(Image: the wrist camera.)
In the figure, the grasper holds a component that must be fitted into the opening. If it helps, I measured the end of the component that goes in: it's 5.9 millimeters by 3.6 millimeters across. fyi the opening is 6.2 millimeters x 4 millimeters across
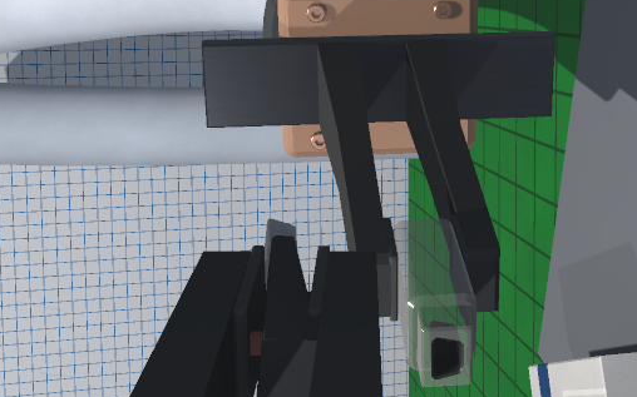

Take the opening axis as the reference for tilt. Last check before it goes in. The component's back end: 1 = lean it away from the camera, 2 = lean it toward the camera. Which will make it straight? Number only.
1

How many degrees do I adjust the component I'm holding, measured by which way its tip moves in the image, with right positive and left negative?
3°

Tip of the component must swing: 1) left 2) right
2

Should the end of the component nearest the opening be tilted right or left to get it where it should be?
right

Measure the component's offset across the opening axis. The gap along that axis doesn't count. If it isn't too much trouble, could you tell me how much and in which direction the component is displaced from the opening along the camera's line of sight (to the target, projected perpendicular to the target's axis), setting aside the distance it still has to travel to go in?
25.4 mm toward the camera

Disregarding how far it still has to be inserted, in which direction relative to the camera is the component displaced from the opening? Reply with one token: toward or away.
toward

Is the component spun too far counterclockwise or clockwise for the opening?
Clockwise

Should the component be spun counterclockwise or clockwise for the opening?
Counterclockwise

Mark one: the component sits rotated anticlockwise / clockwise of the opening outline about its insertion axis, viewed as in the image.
clockwise

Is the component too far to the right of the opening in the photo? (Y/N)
N

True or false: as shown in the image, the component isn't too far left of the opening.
False

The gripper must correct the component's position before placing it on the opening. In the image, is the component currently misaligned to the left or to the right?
To the left
